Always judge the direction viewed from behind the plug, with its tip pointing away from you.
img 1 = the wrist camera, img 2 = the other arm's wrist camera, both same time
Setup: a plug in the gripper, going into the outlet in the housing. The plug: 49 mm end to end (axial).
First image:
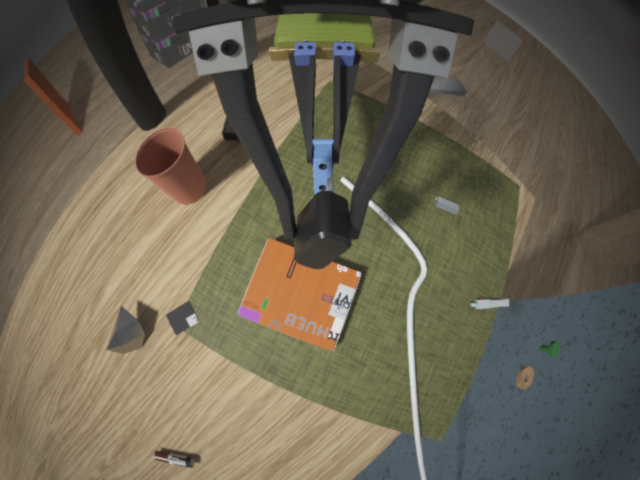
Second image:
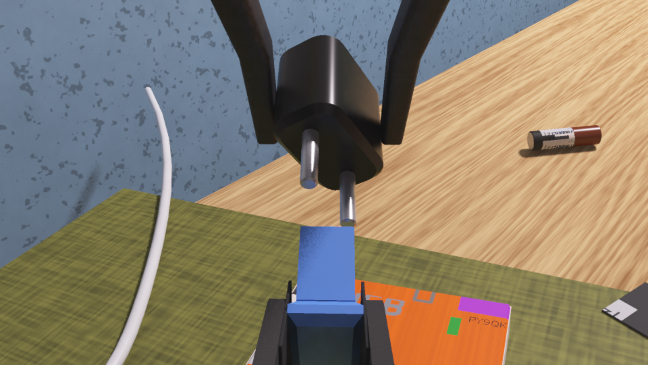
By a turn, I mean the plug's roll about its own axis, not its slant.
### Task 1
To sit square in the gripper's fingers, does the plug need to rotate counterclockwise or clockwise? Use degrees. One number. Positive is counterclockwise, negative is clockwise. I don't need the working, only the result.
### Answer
31
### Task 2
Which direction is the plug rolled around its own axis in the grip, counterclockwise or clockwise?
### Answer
clockwise
